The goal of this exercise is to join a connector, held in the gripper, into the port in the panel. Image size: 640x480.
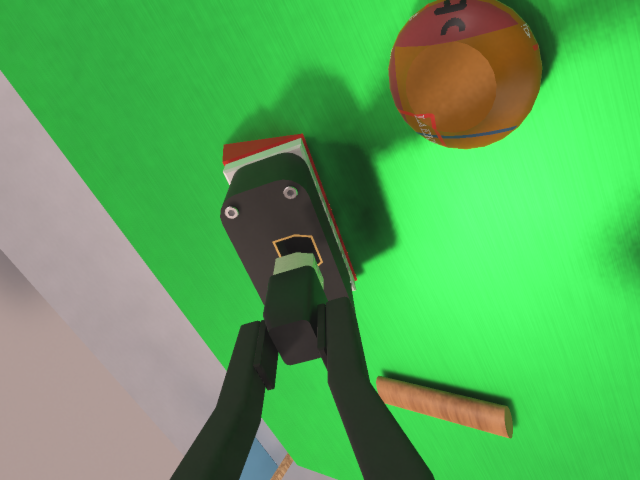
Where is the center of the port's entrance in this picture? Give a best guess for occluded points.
(299, 254)

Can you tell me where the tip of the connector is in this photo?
(301, 271)

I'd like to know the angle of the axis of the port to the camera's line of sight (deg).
31

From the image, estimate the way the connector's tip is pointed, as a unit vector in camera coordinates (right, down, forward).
[0.00, -0.50, 0.87]

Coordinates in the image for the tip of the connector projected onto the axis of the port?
(299, 271)
